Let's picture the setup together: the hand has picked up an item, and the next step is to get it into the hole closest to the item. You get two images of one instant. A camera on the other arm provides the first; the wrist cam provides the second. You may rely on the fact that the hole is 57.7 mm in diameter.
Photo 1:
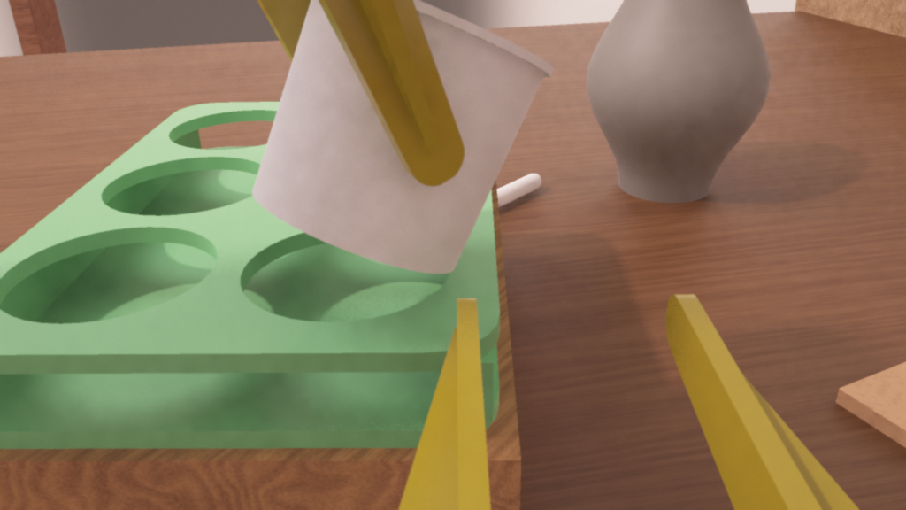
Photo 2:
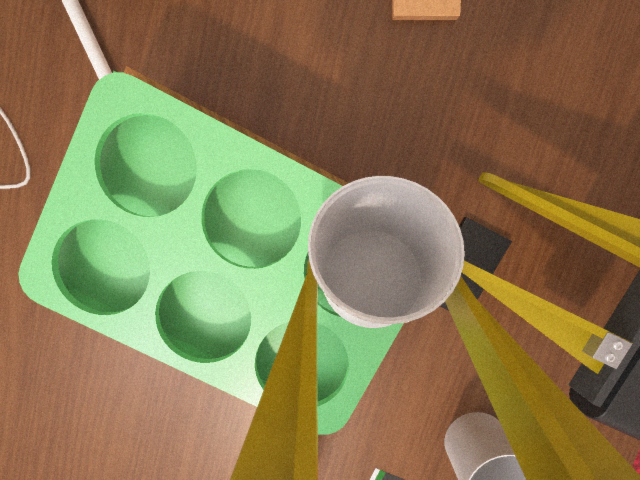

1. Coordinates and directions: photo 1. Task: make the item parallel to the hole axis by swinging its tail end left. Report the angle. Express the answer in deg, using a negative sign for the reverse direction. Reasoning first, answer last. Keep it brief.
Leading end at (356, 227)
50 mm back along its center line: (428, 41)
If it were straight, that would be at (339, 29)
The difference has a component of 89.5 px right
At about 4.21 px/mm, that's 89.5 / 4.21 = 21.3 mm
Its tail end leans asin(21.3 / 50) = 25° that way, so its leading end points left
So: 25
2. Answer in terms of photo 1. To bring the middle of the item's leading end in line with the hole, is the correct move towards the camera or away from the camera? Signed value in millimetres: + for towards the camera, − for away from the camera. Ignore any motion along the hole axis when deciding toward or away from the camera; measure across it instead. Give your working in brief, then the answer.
Photo 1: leading end at (356, 227), hole at (347, 267)
Photo 2: leading end at (371, 276), hole at (352, 271)
Let g be the gap along the axis, d the offset away from photo 1's camera, and s the offset to the right in photo 1
s ≈ 3.3 mm
In photo 1 it looks 10.0 mm out along the axis: 0.89 g + 0.45 d = 10.0
In photo 2 it looks 8.5 mm across the axis (right is positive): -0.78 d + 0.63 s = 8.5
Solving: g = 15.4 mm, d = -8.2 mm
So: -8.2
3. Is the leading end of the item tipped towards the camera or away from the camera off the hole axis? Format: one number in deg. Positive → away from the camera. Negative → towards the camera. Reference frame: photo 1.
-11
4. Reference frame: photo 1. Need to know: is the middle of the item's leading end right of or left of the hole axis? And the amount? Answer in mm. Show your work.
Leading end at (356, 227), hole at (347, 267)
Gap along the axis ≈ 15.4 mm
Pushed straight in, it lands at (360, 280)
Its miss has a component of 12.3 px right
Scale that way ≈ 3.71 px/mm
Offset = 12.3 / 3.71 = 3.3 mm
So: right, 3.3 mm
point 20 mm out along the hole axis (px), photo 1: (341, 200)
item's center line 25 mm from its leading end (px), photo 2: (376, 264)
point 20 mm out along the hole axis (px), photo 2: (356, 279)
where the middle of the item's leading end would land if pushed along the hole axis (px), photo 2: (367, 270)
